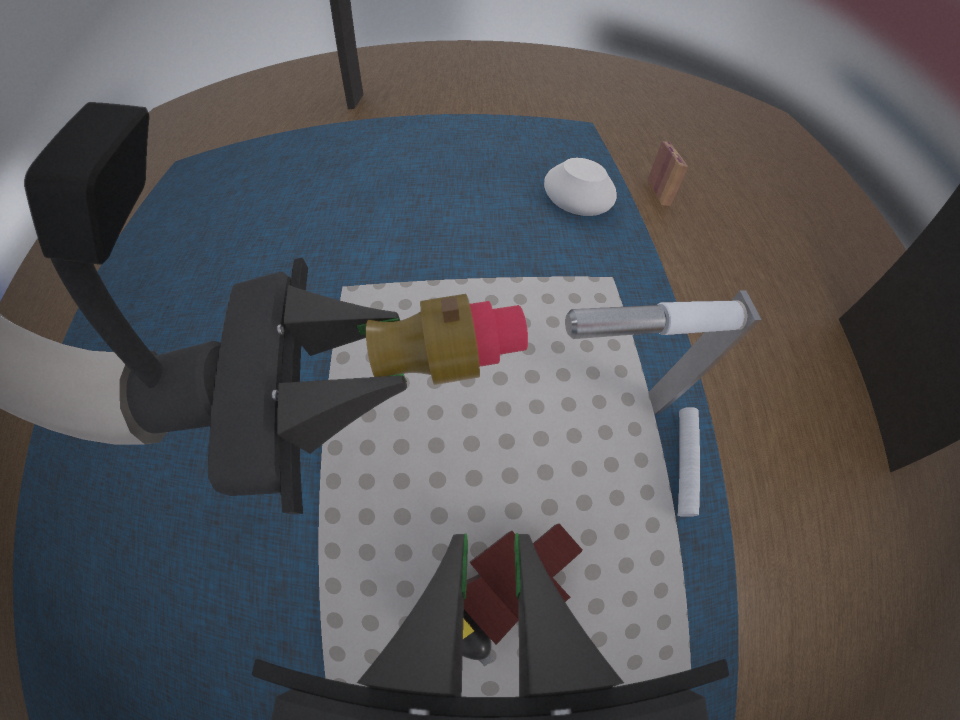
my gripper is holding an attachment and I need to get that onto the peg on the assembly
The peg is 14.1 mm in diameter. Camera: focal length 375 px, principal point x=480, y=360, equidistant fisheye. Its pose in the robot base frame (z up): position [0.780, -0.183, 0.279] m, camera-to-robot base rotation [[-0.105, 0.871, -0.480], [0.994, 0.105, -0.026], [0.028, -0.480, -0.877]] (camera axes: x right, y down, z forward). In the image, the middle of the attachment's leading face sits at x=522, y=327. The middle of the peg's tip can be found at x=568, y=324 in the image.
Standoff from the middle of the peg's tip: 22.1 mm
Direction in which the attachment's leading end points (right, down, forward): [0.98, -0.16, 0.08]
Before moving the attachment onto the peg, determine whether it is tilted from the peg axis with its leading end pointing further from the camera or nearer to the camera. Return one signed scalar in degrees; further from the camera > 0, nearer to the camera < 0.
0
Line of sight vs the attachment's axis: 78 degrees
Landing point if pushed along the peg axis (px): x=568, y=324
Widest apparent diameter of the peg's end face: 21 px
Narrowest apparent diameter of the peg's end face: 7 px
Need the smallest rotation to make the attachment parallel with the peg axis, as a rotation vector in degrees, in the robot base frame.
[-2, 0, -4]
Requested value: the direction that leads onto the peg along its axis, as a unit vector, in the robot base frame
[-0.22, 0.98, 0.00]
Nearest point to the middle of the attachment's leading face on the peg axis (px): x=522, y=327
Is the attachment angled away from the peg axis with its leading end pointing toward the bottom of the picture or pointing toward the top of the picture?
Up
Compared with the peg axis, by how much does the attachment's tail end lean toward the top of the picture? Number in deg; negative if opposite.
-5
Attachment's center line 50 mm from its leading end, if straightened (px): x=411, y=336
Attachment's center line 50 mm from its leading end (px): x=412, y=345
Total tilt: 5 degrees
